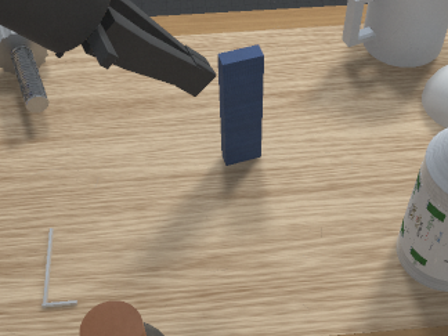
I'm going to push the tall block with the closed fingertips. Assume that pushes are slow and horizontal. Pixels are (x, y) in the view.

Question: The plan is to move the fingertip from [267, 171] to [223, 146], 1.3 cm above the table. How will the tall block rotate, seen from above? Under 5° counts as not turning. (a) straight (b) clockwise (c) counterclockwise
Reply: b
